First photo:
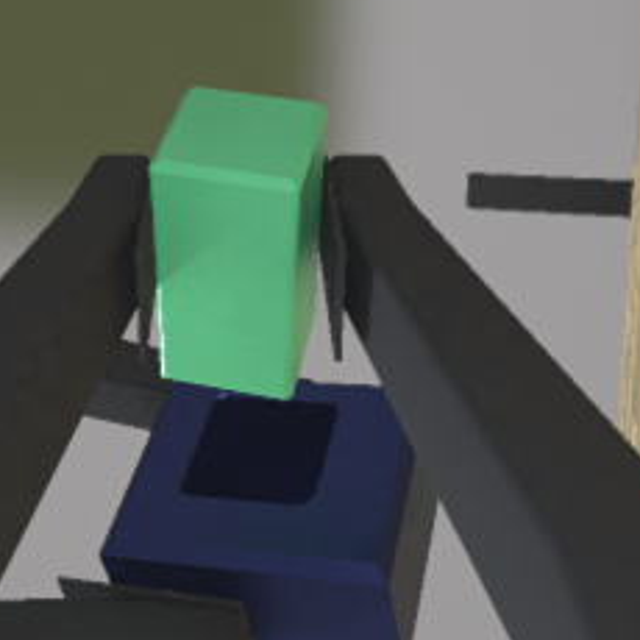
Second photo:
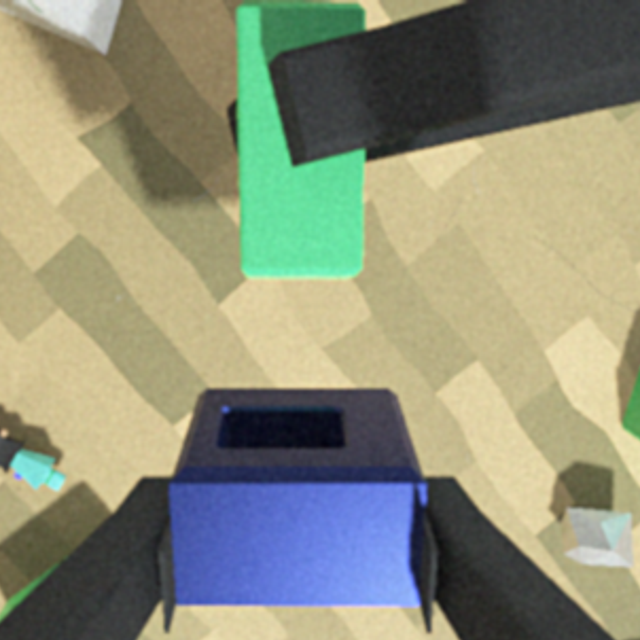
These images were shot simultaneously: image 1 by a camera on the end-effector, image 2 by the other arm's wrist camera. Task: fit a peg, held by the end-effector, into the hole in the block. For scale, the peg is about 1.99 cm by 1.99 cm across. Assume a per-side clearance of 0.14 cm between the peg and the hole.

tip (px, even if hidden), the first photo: x=240, y=347
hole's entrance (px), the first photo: x=259, y=445
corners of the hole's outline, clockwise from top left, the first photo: x=215, y=393, x=338, y=400, x=309, y=503, x=177, y=492
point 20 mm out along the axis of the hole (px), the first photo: x=236, y=359
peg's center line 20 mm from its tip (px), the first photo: x=240, y=248
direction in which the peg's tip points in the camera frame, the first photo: [0.01, 0.77, 0.64]
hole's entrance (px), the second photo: x=281, y=426
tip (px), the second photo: x=299, y=277
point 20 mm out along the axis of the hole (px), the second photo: x=280, y=315
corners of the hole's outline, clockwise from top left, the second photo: x=223, y=406, x=341, y=406, x=347, y=448, x=213, y=448
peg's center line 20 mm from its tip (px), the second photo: x=299, y=153
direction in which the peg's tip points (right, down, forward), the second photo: [0.00, 0.97, 0.23]
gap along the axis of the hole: 26 mm
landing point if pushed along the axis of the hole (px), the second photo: x=299, y=420
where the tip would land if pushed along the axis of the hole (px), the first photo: x=271, y=461

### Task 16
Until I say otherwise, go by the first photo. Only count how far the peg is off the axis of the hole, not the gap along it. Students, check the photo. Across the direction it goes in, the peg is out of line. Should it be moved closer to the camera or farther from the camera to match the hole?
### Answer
Farther

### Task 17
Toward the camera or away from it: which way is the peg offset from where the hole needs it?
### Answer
Toward

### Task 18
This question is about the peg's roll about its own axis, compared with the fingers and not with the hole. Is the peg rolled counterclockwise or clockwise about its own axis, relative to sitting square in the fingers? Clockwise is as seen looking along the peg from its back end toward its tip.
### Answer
clockwise

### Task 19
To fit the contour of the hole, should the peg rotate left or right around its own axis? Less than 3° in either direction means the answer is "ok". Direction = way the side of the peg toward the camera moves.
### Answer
ok

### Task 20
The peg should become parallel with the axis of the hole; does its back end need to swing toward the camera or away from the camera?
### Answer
away

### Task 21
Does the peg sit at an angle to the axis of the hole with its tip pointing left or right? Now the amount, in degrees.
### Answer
11° left

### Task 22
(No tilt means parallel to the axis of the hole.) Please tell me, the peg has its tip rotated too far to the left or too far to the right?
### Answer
Too far to the left.
